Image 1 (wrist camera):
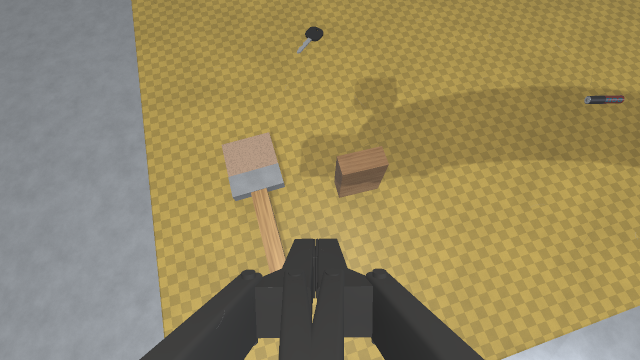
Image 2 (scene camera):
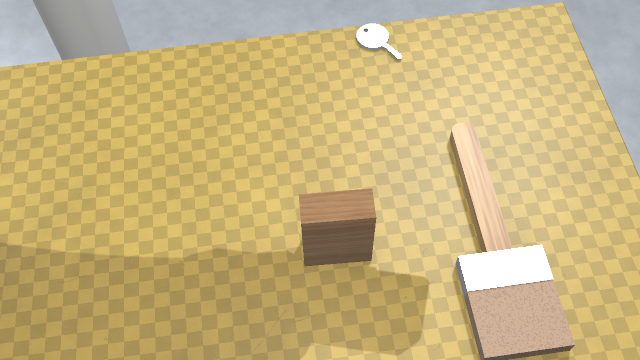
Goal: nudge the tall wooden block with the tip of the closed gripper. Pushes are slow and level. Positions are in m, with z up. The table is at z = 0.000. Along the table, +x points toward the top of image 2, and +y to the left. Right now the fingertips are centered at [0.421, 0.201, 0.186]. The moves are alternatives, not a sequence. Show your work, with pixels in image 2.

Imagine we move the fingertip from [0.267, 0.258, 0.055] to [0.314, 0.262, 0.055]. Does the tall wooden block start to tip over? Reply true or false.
Center of mass: [336, 229]
Path: [344, 285] to [337, 217]
The push is 0.055 m up, and the edge of the base is 0.011 m past the center of mass.
Tipping takes table friction over about 0.2, and most tables have more.
Answer: true

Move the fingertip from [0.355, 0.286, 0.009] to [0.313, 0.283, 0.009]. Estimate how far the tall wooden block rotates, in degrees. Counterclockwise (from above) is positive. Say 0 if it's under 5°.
Center of mass: [336, 229]
Path: [303, 197] to [307, 249]
Looking along the push, its line passes 0.021 m right of the center of mass.
Pushing on the right turns it counterclockwise.
Answer: 38
